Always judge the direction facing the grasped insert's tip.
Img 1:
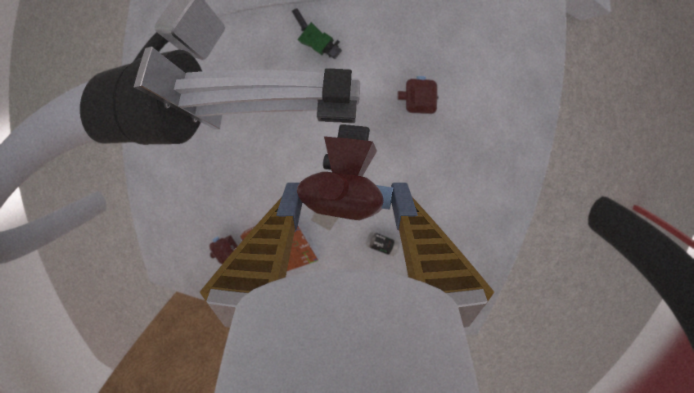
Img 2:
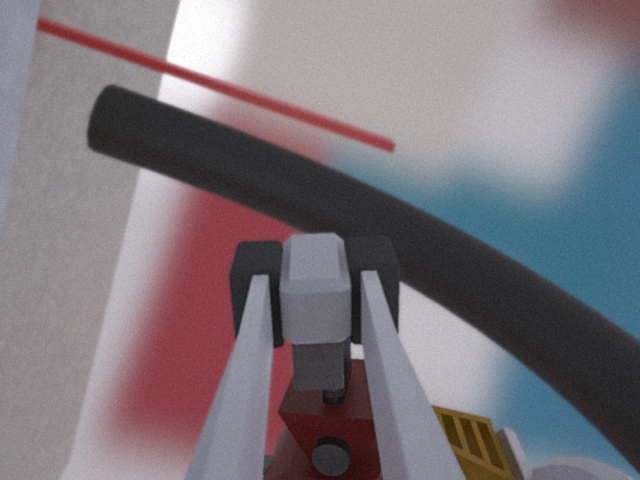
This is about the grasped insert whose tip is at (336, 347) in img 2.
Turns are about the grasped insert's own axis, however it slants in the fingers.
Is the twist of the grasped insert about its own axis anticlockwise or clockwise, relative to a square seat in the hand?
Clockwise
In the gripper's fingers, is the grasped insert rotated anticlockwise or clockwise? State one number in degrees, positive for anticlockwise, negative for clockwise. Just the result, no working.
-12
